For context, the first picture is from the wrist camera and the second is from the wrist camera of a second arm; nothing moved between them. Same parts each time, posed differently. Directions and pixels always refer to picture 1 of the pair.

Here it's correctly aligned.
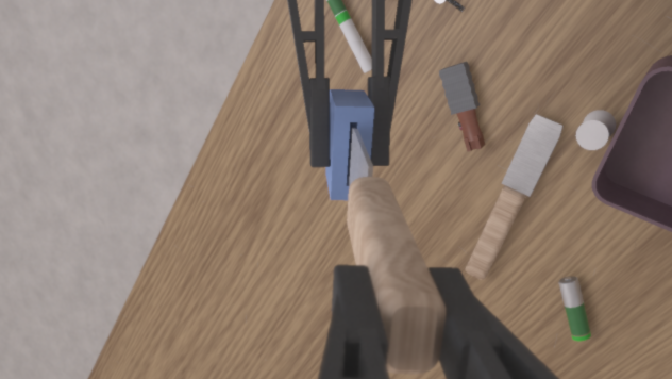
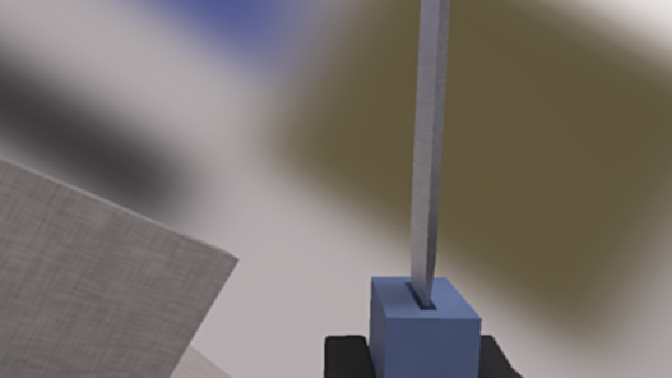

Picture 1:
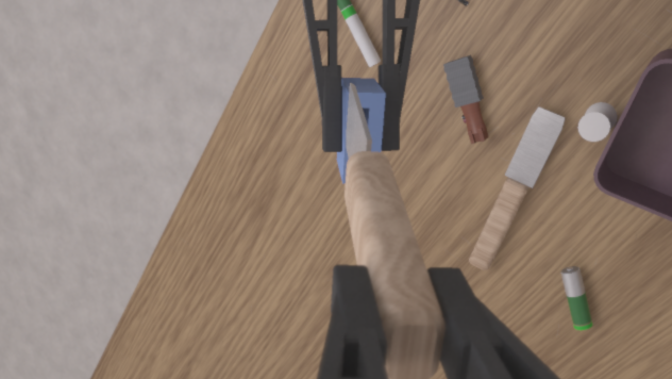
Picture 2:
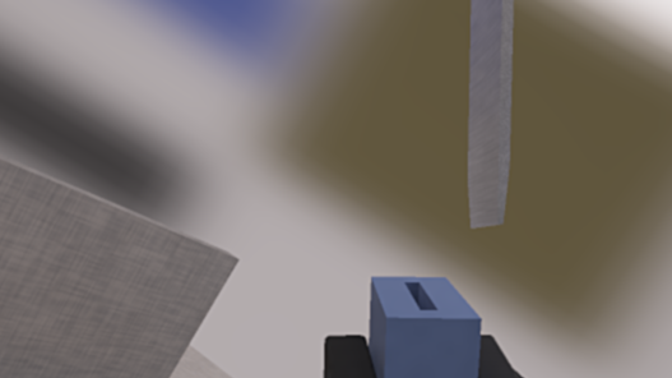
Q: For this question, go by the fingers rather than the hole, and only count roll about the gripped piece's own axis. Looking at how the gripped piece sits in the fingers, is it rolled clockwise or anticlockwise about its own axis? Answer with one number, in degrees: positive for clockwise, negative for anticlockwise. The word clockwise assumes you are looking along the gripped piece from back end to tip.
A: +0.1

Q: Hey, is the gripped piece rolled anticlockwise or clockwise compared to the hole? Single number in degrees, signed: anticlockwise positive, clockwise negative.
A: 0.0

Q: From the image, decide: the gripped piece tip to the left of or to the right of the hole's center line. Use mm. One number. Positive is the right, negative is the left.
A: -7.2

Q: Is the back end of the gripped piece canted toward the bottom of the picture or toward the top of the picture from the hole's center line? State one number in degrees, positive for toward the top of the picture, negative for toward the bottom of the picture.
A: -8.3
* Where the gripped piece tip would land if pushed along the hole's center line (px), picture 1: (346, 103)
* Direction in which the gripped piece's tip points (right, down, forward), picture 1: [-0.02, -0.51, 0.86]

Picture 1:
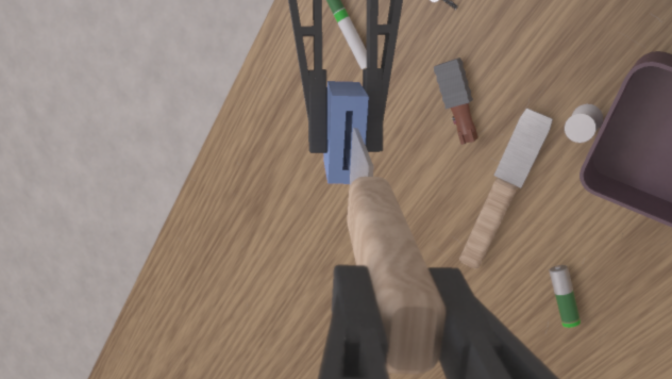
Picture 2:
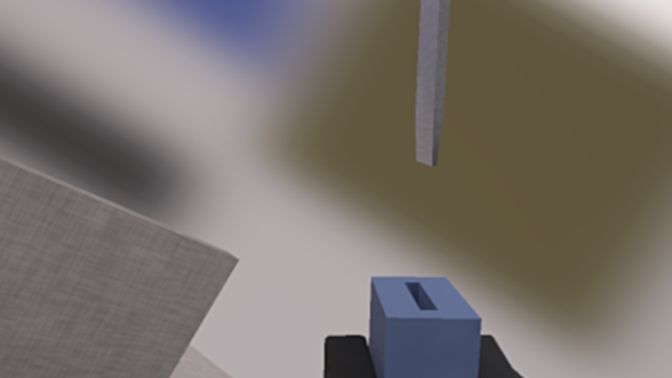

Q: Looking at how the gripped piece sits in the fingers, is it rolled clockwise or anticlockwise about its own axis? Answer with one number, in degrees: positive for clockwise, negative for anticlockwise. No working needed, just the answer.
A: 0.0

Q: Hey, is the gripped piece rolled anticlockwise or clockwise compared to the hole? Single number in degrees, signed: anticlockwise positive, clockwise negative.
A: 0.0

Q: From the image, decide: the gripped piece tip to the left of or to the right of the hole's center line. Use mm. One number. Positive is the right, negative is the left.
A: +0.1

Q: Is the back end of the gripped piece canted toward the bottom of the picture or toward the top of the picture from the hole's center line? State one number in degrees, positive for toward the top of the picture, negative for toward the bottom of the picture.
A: -0.1
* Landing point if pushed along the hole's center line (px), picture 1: (347, 140)
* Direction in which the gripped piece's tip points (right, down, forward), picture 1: [0.00, -0.39, 0.92]
